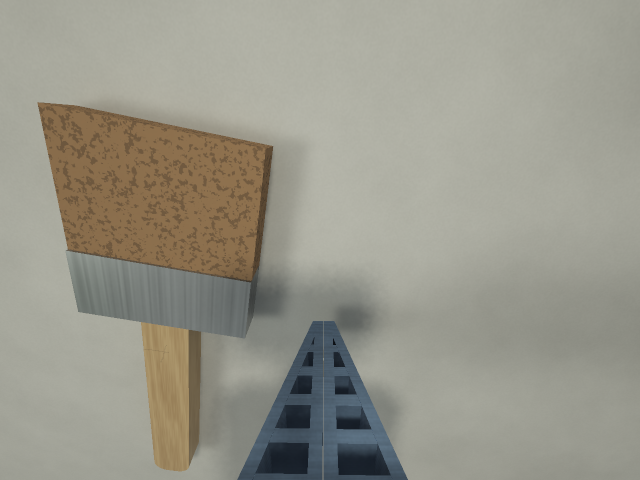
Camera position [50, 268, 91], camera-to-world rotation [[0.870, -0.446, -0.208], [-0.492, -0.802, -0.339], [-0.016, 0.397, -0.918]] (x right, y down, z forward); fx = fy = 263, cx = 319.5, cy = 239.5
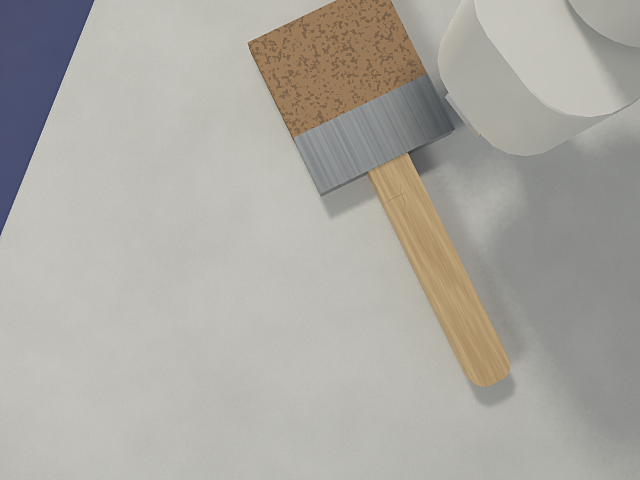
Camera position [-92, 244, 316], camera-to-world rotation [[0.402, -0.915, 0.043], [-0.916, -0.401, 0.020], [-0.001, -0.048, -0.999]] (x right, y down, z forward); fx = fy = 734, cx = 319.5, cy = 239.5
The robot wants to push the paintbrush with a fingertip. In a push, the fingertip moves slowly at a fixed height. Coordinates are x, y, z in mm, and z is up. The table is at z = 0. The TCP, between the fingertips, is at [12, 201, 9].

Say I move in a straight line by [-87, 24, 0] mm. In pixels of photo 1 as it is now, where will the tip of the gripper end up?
[124, 369]

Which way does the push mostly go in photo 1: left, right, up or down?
left

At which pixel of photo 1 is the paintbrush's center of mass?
[172, 301]

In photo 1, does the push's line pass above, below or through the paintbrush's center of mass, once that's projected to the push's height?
Below it

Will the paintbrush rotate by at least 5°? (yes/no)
yes
